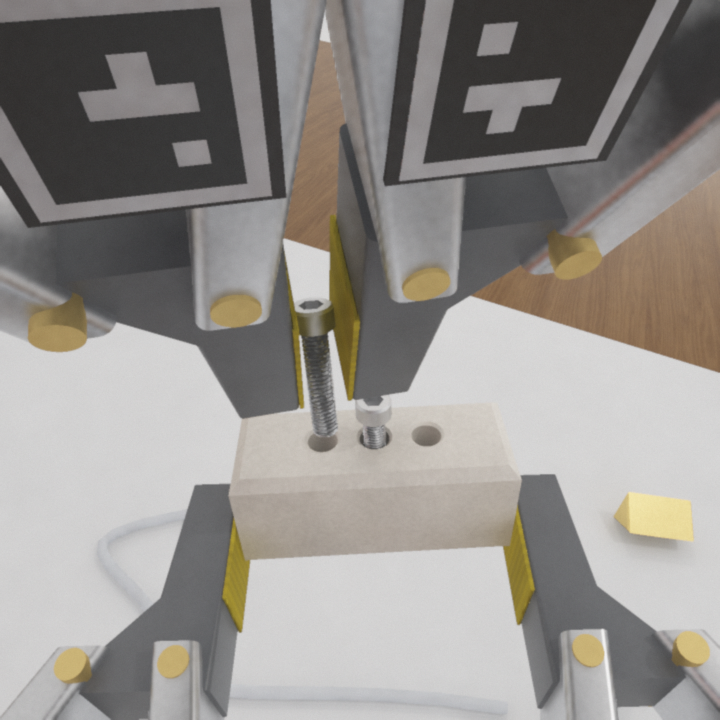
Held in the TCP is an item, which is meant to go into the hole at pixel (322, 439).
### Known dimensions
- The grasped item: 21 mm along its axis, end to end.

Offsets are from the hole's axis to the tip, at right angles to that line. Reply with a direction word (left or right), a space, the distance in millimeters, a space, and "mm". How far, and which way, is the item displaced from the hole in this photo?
right 0.7 mm
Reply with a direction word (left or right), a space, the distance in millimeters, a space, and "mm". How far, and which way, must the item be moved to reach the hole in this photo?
left 0.7 mm
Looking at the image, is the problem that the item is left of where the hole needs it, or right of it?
It's right of it.
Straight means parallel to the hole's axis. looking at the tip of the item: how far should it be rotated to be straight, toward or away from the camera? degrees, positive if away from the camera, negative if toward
+10°
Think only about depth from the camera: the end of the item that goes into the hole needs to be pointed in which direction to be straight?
Away from the camera
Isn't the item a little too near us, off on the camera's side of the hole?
Yes
